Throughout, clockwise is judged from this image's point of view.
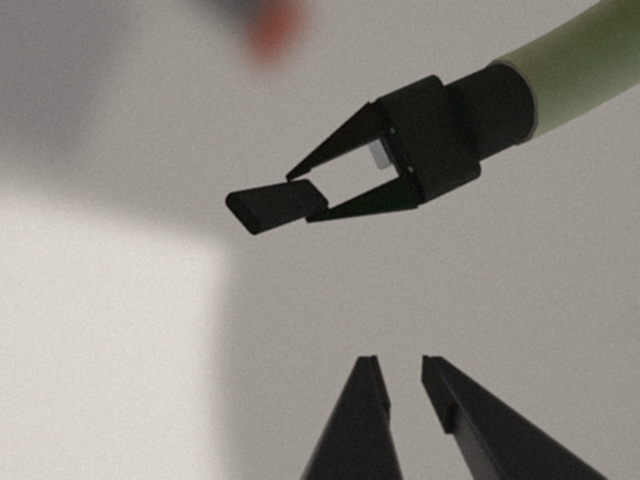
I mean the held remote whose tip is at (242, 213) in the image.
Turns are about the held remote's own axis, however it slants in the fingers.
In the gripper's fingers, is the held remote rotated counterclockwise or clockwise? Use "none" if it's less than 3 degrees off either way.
Counterclockwise
